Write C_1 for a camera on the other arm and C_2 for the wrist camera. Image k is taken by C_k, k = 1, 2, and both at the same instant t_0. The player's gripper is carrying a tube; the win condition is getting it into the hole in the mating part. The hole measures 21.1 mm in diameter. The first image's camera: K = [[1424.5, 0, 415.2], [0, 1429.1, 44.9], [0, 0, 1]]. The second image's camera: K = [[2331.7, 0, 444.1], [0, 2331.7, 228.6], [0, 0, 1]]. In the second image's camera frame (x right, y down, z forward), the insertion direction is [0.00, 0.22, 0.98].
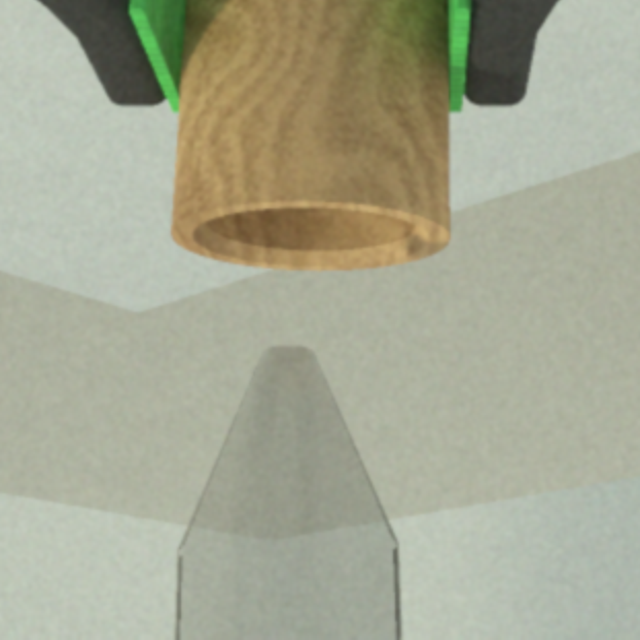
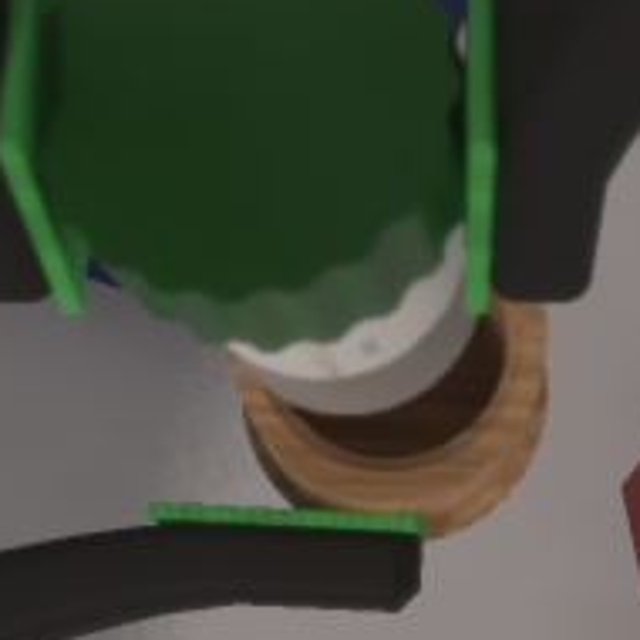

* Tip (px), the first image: (287, 352)
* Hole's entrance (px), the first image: (311, 239)
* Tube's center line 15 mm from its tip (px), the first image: (288, 512)
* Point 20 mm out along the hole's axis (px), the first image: (305, 444)
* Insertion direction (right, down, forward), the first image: [0.00, -0.93, 0.37]
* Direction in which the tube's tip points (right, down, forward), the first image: [-0.05, -0.88, 0.47]
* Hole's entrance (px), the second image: (388, 337)
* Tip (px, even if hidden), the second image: (380, 336)
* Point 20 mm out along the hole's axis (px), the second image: (383, 294)
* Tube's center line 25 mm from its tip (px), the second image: (337, 260)
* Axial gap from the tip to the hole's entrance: 11.4 mm
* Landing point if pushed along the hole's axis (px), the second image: (383, 359)
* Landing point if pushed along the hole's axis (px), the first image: (291, 238)
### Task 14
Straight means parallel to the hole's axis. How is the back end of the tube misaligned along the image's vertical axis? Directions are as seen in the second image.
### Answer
Tilted up
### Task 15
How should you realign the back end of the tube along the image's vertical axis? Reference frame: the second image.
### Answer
Tilt it down
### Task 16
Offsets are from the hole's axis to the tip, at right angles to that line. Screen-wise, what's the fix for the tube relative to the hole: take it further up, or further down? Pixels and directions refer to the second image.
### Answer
Take it further up on the screen.
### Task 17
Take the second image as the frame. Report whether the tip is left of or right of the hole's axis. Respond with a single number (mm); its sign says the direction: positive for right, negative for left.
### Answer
-0.4
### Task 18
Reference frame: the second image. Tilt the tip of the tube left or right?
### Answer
Left
